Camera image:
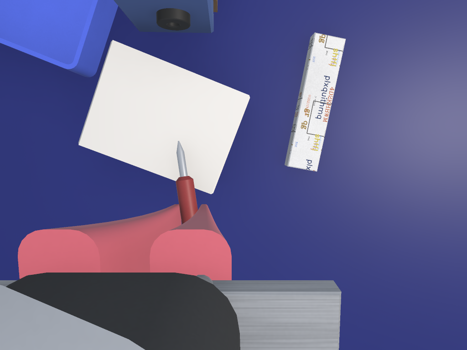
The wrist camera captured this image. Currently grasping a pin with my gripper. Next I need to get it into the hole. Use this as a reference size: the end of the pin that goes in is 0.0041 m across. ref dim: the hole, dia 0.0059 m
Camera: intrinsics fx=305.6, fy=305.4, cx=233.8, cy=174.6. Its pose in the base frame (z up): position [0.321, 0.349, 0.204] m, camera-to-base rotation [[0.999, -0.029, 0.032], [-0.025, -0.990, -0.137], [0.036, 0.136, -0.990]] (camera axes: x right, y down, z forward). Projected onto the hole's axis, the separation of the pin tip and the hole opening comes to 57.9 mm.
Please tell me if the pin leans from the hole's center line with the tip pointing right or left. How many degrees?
7 degrees left
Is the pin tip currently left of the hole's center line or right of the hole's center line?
Right
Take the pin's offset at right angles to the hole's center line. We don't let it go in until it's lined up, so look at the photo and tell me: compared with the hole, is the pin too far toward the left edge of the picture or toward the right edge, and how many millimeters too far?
Toward the right edge, 1 mm
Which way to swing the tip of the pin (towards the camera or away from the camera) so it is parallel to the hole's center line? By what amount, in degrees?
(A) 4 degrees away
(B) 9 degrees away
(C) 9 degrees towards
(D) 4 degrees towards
C
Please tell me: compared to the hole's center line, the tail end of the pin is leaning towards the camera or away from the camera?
Towards
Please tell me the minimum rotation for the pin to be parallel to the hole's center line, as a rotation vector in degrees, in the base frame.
[8, 0, -9]
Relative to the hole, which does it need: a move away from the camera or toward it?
toward
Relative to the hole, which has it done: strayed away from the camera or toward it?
away
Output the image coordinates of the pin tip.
(178, 140)
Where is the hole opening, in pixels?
(173, 25)
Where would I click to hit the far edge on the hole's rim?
(173, 27)
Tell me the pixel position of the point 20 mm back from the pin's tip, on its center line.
(184, 177)
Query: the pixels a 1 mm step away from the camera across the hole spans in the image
0.7
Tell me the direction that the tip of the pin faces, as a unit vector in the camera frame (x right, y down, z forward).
[-0.15, -0.99, 0.00]
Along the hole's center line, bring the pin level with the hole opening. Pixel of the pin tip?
(176, 26)
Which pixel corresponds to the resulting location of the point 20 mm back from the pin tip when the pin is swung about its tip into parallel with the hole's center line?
(179, 177)
